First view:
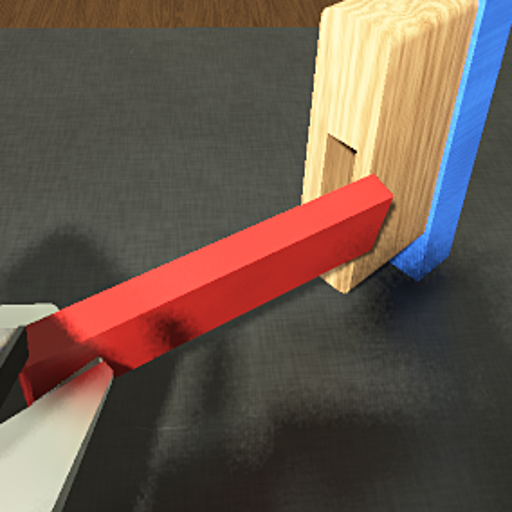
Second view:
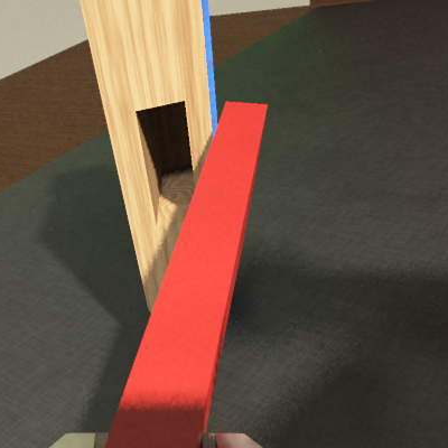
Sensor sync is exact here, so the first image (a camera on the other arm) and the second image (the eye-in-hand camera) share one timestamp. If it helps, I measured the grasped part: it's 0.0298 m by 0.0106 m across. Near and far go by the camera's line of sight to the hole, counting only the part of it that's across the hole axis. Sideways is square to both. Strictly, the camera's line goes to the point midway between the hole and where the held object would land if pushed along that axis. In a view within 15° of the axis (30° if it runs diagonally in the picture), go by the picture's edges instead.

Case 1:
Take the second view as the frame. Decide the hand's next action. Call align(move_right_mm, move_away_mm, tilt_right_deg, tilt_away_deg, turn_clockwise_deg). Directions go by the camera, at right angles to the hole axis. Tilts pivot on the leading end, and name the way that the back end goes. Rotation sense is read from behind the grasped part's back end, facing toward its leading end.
align(-19.6, 0.6, 10, -2, -12)
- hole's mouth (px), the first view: [336, 178]
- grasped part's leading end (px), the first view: [374, 211]
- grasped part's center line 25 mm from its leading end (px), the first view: [314, 239]
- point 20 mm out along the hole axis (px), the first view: [297, 202]
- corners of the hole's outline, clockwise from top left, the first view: [327, 132], [356, 150], [345, 222], [318, 203]
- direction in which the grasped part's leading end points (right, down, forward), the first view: [0.83, -0.30, 0.47]
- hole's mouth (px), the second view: [169, 169]
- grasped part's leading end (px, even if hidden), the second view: [238, 162]
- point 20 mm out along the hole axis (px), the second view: [167, 198]
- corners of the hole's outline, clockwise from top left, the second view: [135, 111], [184, 100], [198, 220], [156, 227]
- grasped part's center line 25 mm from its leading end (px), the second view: [227, 205]
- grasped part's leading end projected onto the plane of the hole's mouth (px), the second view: [237, 158]
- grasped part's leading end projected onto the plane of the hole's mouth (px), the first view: [379, 207]

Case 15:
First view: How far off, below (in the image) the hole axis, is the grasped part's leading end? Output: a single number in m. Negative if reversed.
0.0165

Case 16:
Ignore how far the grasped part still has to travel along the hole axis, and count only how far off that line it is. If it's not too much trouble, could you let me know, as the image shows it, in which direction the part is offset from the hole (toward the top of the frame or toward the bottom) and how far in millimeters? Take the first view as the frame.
Toward the bottom of the frame, 16.5 mm

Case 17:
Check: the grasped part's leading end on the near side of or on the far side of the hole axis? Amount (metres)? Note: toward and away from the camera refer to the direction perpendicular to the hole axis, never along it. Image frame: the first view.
near side, 0.0107 m

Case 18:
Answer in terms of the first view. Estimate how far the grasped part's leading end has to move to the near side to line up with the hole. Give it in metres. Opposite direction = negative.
-0.0107
